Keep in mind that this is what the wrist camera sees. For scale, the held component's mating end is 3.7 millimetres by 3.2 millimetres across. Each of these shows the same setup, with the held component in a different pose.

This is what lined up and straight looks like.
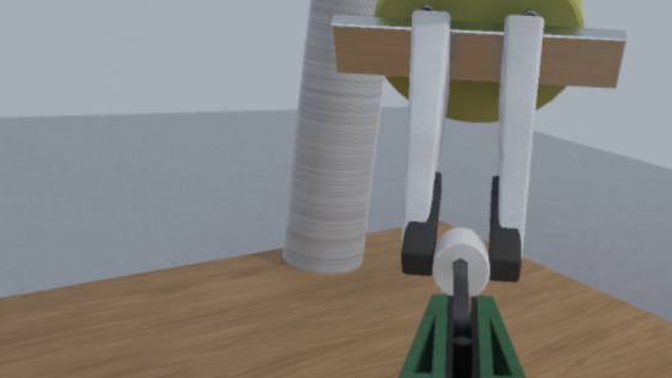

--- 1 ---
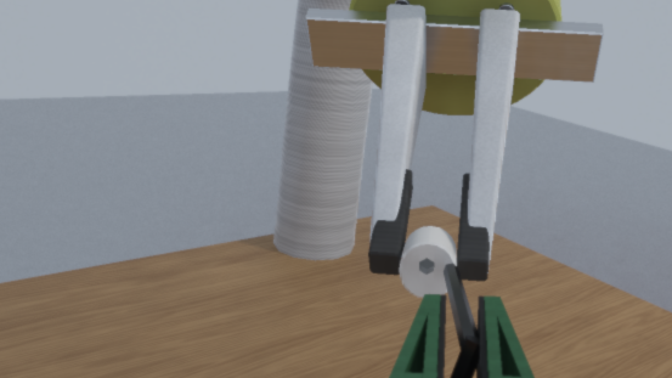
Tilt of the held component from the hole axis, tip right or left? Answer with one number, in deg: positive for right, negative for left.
-4

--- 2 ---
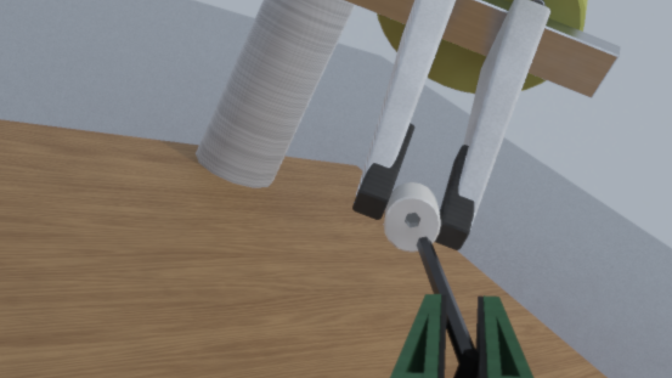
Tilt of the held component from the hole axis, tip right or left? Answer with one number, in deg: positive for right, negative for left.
-7

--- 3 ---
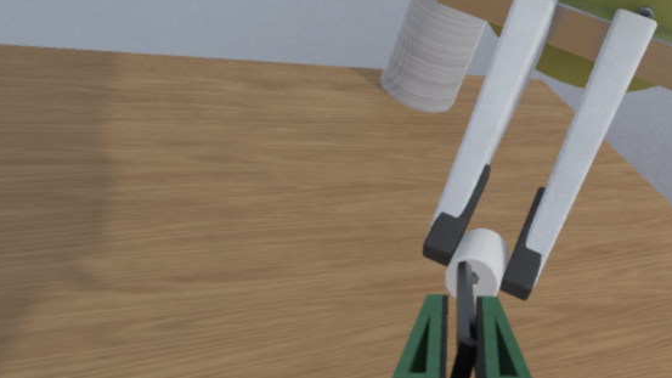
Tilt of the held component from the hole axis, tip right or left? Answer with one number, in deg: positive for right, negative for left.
-7

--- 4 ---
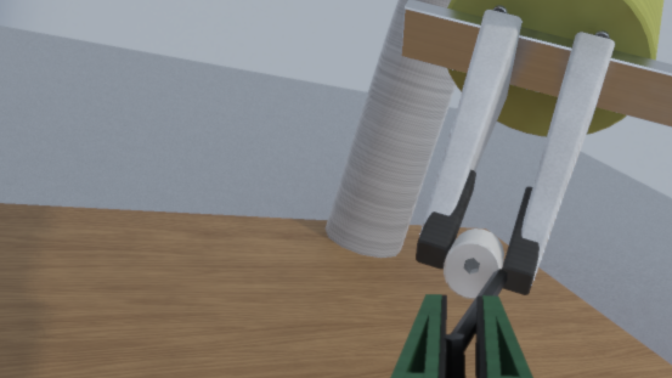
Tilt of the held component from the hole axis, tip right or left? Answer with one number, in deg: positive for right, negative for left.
5

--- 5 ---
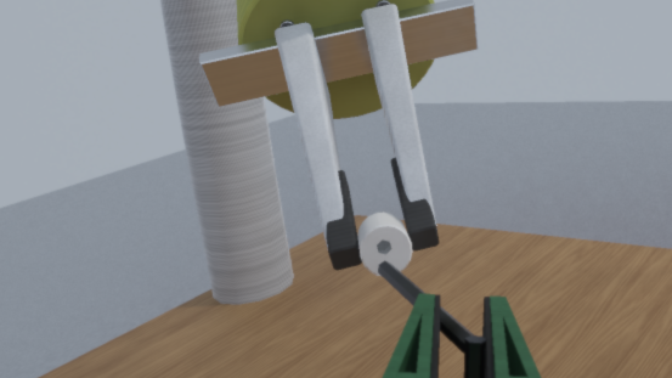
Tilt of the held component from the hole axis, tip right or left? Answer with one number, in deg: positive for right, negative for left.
-13

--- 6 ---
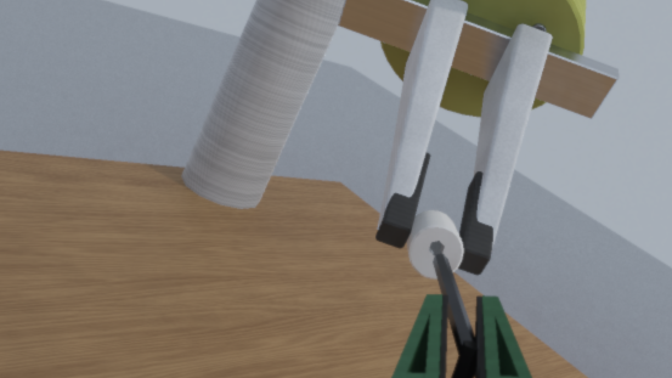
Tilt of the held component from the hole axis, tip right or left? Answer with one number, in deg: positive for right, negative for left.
0

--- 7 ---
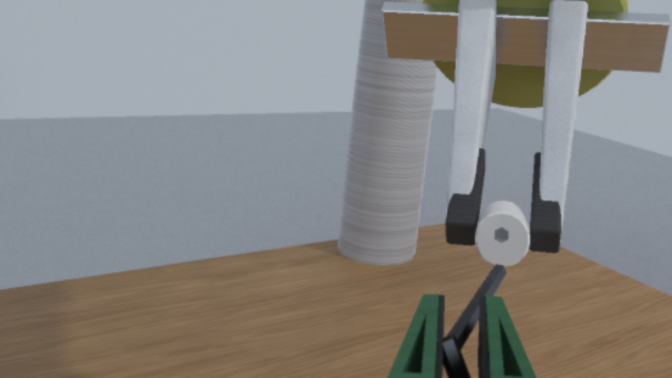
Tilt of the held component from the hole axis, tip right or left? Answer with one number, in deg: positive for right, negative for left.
8
